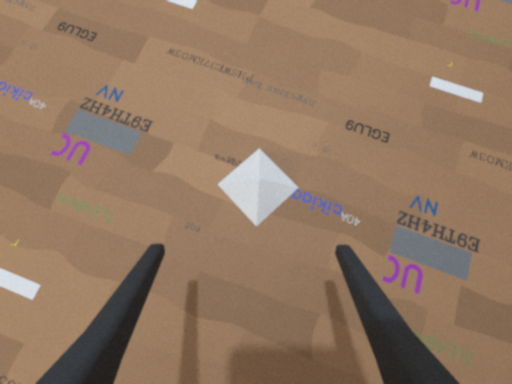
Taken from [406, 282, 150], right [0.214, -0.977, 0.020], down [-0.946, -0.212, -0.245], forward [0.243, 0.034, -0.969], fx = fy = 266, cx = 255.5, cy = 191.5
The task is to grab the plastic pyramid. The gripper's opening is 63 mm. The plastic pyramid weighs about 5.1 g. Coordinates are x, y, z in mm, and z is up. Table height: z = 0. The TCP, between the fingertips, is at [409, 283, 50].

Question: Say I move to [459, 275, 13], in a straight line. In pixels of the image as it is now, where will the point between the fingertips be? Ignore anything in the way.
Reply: [285, 163]

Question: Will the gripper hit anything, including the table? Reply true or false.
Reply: false

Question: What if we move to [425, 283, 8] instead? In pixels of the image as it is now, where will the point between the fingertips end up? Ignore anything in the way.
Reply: [256, 223]

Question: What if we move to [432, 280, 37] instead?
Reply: [268, 198]

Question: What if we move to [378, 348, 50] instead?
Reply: [49, 297]

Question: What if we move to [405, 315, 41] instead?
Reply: [171, 243]
